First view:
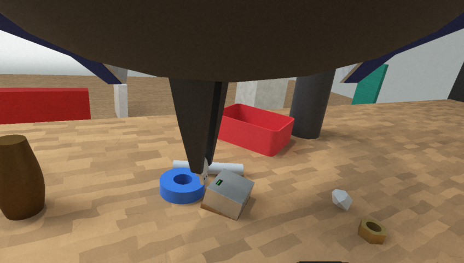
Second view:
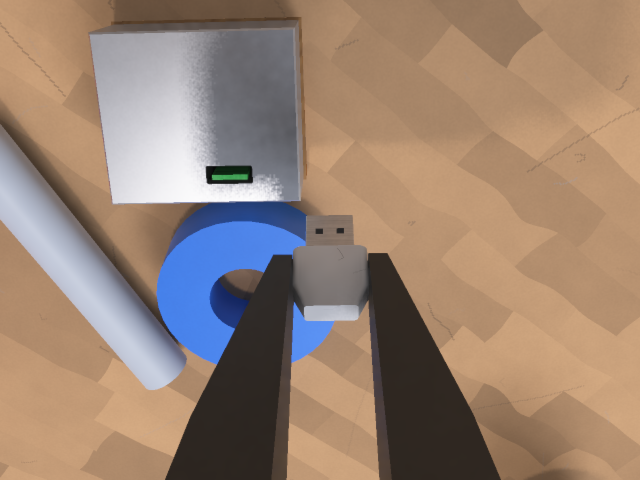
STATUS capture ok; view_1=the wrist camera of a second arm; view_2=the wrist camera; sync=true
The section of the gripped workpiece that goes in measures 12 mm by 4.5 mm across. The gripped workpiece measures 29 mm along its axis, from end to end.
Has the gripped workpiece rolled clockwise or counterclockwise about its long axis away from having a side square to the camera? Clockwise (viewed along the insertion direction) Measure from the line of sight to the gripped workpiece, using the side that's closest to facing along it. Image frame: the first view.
Clockwise
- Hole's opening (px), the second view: x=229, y=174

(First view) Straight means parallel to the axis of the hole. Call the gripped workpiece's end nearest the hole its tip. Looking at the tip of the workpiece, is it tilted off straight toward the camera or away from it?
Toward
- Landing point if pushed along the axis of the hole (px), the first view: x=202, y=190
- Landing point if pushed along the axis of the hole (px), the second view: x=329, y=205
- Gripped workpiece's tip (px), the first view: x=204, y=182
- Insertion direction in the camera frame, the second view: [0.02, -0.37, 0.93]

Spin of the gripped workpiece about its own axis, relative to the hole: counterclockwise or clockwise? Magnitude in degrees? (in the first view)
0°
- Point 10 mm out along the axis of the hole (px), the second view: x=224, y=185

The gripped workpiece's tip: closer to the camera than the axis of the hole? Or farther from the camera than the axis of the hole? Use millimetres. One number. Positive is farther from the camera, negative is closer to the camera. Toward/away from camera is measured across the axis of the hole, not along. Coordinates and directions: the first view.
-23

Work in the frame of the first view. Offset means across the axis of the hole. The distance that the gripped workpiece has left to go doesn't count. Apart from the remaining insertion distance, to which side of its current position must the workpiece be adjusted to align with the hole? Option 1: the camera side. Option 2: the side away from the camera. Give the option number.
2
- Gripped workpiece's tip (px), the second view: x=329, y=220
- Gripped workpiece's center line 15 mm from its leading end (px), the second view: x=330, y=265
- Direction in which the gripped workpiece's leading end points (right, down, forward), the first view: [0.18, 0.95, 0.26]
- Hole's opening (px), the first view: x=219, y=182
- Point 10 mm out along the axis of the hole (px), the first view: x=221, y=175
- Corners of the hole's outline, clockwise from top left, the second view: x=205, y=166, x=252, y=165, x=253, y=183, x=206, y=184

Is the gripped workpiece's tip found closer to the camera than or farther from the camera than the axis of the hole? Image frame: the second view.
Farther

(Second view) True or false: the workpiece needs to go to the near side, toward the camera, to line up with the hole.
True
